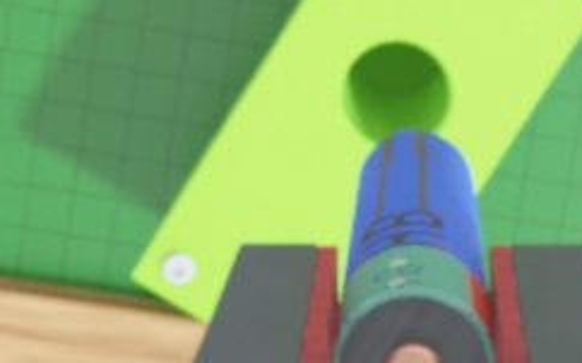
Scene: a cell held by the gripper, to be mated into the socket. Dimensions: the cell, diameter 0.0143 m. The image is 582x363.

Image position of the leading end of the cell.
(415, 185)
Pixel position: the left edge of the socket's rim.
(340, 95)
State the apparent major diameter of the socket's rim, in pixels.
110 px
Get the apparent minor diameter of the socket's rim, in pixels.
107 px
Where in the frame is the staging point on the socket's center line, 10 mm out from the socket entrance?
(394, 111)
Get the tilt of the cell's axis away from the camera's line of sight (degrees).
18°
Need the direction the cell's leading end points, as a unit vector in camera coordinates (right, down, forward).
[0.00, -0.09, 1.00]
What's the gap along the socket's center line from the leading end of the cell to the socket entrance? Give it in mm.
Hard to tell from nearly end-on: roughly 31 to 52 mm. A side view would help.
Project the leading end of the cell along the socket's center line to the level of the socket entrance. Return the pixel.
(416, 100)
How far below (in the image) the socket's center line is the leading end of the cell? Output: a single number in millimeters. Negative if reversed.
0.9
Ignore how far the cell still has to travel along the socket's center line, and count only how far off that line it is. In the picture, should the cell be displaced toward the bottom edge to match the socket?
No
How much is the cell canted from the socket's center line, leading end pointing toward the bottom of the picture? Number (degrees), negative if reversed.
0
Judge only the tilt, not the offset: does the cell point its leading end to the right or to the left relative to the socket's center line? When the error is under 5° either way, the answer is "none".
none
